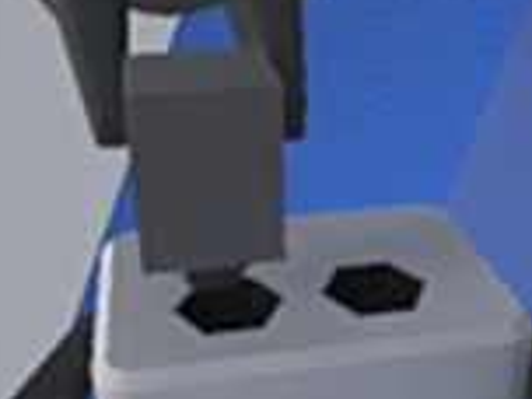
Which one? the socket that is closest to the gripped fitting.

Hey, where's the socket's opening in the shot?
[229, 304]
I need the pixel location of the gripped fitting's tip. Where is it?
[212, 272]
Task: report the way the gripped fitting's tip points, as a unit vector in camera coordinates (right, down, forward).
[0.00, 0.90, 0.44]
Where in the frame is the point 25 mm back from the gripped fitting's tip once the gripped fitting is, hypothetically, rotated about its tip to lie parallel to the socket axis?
[199, 92]
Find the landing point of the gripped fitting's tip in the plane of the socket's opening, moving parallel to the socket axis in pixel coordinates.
[214, 303]
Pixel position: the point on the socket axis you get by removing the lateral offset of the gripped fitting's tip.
[227, 272]
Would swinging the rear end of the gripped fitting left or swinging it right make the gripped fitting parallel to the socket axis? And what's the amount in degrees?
0°
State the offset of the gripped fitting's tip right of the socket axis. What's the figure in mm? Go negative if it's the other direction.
-2.0
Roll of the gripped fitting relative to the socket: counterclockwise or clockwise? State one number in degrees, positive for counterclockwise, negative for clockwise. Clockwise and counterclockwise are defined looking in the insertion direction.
0
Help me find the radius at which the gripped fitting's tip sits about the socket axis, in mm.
2.0 mm
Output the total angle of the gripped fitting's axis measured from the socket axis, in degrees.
1°
